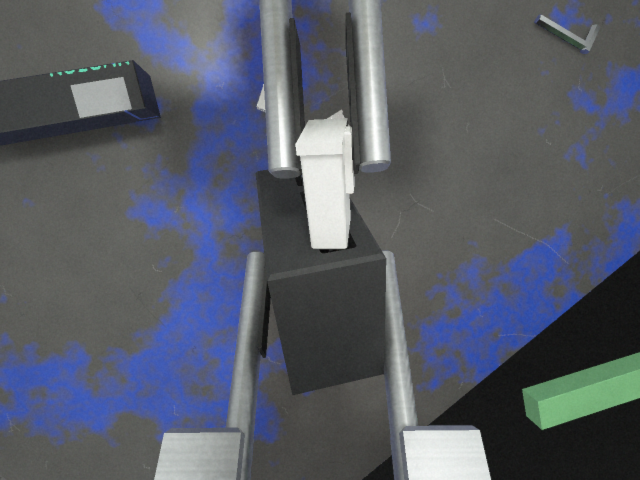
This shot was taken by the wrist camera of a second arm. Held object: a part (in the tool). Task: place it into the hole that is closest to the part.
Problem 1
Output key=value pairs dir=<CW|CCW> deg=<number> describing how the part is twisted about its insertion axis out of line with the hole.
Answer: dir=CW deg=19

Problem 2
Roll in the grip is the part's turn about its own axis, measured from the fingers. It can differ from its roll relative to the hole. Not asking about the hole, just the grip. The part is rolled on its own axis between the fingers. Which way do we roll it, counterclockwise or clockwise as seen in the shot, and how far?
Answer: Counterclockwise, 6°
